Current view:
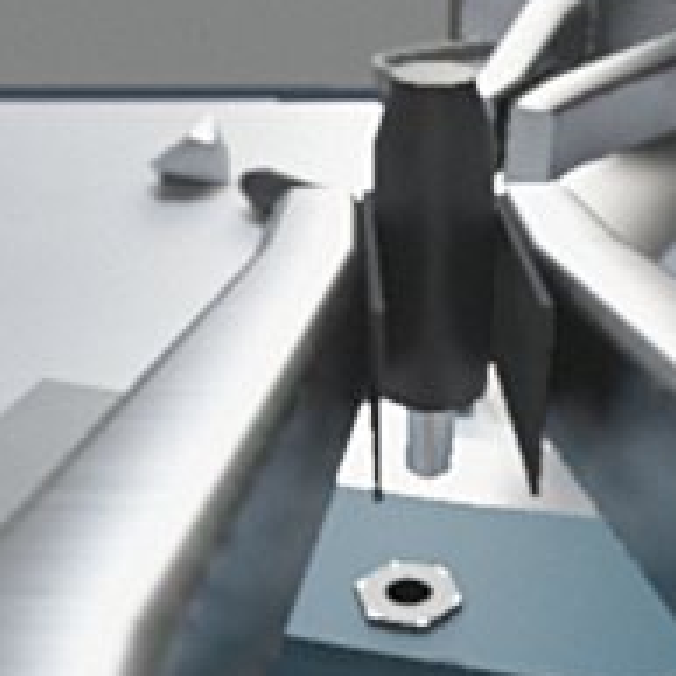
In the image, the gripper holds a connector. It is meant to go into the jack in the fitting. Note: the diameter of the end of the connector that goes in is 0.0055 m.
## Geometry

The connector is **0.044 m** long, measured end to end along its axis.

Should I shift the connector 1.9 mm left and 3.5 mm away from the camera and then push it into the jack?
No. That move goes the wrong way. Shift the connector 1.9 mm left and 3.5 mm towards the camera. Then guide it straight in.
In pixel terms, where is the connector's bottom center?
(428, 471)
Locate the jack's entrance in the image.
(408, 592)
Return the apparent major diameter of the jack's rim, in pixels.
51 px
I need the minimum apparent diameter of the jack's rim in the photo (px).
31 px
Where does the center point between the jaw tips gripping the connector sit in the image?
(427, 265)
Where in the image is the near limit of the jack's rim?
(407, 607)
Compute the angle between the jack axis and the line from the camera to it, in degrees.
52°
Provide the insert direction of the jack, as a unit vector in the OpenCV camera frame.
[0.02, 0.94, 0.33]
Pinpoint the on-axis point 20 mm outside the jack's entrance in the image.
(411, 439)
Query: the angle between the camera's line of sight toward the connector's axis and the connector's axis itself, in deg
57°
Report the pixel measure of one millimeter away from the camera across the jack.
5.4
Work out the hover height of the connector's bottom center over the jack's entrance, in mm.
14.0 mm
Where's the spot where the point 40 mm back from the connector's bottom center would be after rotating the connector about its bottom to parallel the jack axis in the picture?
(433, 110)
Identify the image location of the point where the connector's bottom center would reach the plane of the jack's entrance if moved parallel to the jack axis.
(425, 574)
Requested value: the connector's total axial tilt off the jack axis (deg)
2°
